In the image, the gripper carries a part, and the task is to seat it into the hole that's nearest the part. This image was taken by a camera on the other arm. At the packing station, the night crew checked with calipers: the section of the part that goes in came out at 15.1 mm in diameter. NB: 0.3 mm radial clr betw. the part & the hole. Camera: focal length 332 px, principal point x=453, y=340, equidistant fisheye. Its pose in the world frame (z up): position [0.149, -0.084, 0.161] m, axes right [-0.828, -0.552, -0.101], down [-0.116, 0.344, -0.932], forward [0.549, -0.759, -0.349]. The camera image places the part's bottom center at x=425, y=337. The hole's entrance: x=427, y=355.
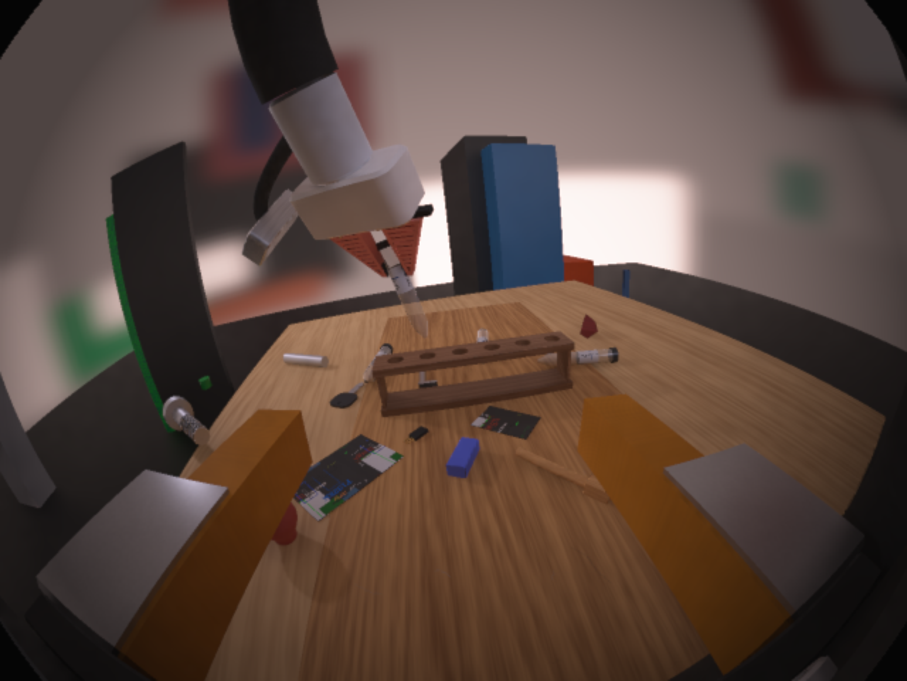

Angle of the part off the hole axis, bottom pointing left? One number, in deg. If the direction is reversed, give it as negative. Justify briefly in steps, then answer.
Bottom at x=425, y=337
50 mm back along its center line: x=404, y=287
If it were straight, that would be at x=418, y=283
The difference has a component of 14.7 px left
At about 1.15 px/mm, that's 14.7 / 1.15 = 12.8 mm
Its top leans asin(12.8 / 50) = 15° that way, so its bottom points right
Final answer: -15
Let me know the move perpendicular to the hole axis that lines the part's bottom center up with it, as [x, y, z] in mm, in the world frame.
[-0.3, 1.2, 0.0]
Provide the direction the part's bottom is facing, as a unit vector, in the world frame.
[-0.19, -0.17, -0.97]
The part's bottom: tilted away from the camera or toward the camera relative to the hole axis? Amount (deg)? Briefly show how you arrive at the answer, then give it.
If it were straight, the part would be seen about 71° from end-on
It's seen about 71° from end-on
Its top leans 71 - 71 = 0°
Final answer: 0°
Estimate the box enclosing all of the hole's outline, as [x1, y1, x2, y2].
[419, 352, 436, 359]
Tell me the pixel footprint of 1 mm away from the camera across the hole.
0.4
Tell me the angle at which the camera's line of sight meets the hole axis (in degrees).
68°
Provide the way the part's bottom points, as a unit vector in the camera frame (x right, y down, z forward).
[0.35, 0.86, 0.37]
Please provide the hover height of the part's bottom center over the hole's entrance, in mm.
17.9 mm
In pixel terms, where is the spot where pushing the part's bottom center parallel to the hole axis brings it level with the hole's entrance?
x=428, y=355
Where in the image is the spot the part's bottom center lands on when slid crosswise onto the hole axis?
x=425, y=337
